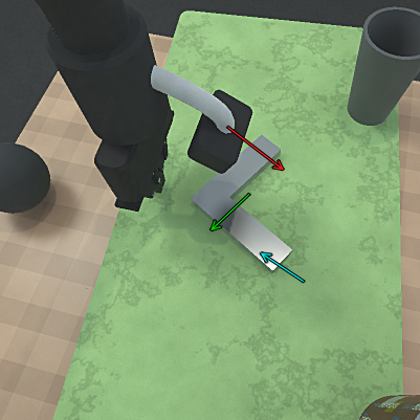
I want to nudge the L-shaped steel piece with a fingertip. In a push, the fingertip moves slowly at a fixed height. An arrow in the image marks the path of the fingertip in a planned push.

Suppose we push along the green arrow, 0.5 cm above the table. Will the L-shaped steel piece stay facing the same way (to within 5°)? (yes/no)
yes
